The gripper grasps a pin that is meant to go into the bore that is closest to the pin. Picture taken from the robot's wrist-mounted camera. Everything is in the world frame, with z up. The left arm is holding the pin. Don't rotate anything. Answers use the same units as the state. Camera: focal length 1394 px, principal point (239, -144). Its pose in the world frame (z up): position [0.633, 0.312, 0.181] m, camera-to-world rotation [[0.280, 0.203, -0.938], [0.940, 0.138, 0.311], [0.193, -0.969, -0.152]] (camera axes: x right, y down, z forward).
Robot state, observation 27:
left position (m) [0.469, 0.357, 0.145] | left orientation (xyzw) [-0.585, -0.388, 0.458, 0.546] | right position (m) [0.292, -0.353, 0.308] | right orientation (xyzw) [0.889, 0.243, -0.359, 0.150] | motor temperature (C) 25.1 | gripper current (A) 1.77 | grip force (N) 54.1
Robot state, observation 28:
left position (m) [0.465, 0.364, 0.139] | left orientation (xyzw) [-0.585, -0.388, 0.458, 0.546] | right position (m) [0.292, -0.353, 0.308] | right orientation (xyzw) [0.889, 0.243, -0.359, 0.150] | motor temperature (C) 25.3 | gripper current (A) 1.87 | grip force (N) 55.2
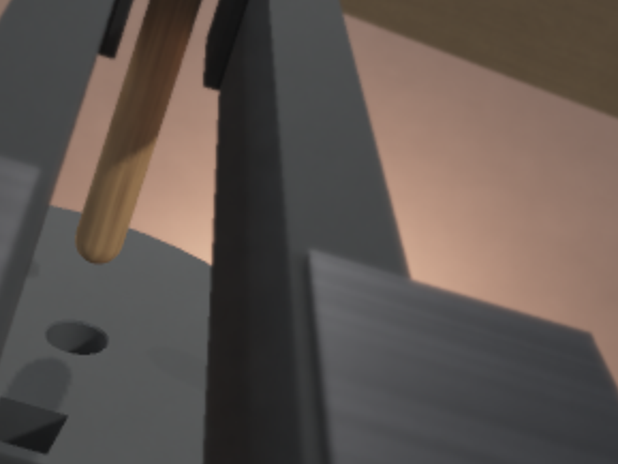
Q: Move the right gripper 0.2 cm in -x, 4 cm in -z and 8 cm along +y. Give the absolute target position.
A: [0.290, -0.273, 0.268]
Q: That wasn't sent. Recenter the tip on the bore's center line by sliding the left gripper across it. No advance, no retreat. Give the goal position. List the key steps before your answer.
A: Now at [0.465, 0.364, 0.139]
Move by [0.006, -0.002, 0.000]
x: 0.465 + 0.006 = 0.471
y: 0.364 - 0.002 = 0.362
z: 0.139 + 0.000 = 0.139
=> [0.471, 0.362, 0.139]
